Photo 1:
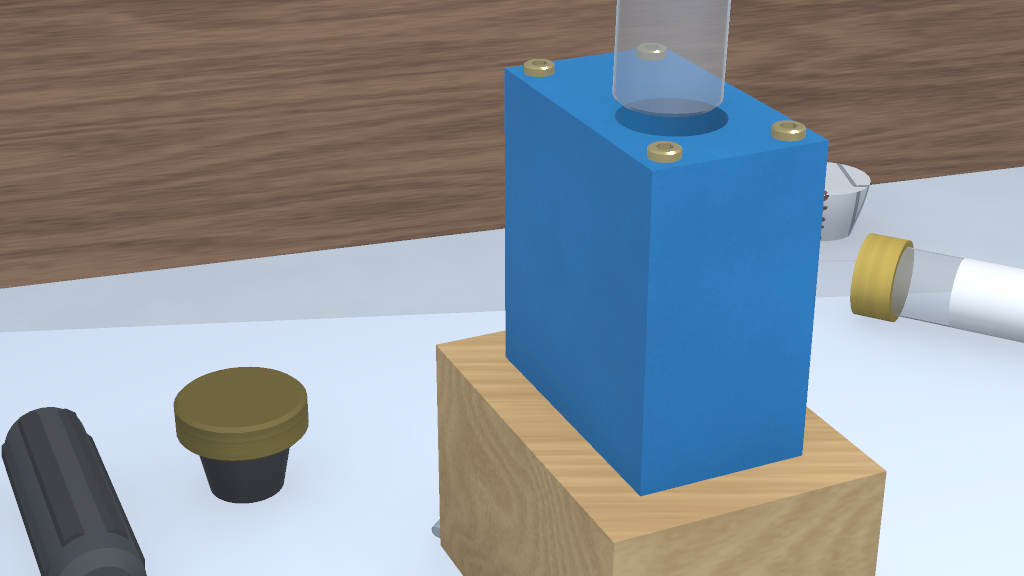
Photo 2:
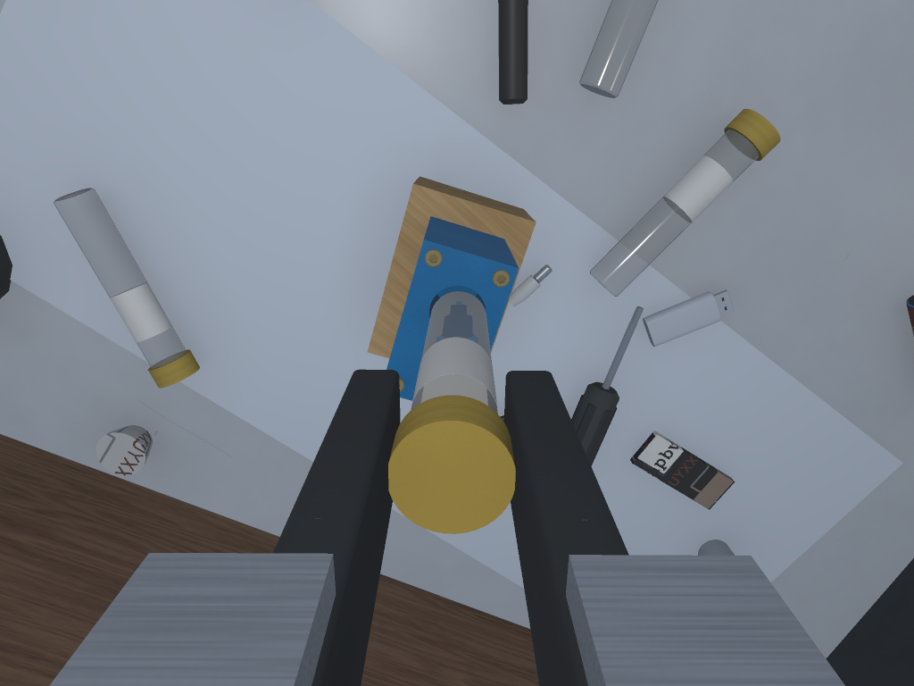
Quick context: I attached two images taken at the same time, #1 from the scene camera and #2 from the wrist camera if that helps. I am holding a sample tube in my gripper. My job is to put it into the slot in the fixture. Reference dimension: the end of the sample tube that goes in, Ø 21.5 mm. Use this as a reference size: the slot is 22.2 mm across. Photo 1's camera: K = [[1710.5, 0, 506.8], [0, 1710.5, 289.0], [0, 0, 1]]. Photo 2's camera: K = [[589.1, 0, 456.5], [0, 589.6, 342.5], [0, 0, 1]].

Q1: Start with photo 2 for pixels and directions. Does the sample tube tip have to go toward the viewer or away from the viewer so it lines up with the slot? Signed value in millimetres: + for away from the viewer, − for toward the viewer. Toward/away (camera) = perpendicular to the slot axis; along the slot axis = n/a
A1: -0.9

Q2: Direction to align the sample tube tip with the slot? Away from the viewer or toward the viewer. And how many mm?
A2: 0.9 mm toward

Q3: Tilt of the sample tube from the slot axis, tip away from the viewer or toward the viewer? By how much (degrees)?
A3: 1 deg away

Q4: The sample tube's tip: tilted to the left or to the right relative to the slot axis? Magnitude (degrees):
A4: 1 deg right

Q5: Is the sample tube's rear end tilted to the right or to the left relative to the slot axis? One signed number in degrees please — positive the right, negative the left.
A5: -1
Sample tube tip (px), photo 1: (667, 100)
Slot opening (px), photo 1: (671, 116)
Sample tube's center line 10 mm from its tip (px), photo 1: (670, 50)
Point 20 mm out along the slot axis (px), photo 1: (675, 17)
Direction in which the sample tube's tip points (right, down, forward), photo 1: [-0.02, 0.90, 0.43]
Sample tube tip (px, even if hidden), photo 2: (458, 317)
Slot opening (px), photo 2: (457, 313)
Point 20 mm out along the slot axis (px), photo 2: (457, 329)
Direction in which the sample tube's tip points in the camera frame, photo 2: [0.01, -0.32, 0.95]
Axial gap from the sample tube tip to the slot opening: 3.3 mm
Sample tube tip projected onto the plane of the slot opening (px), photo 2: (458, 315)
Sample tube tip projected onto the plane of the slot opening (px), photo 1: (666, 116)

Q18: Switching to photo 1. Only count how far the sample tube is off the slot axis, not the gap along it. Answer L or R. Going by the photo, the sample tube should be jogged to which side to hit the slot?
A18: R

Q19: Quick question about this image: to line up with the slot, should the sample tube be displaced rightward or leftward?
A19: It should be displaced rightward.
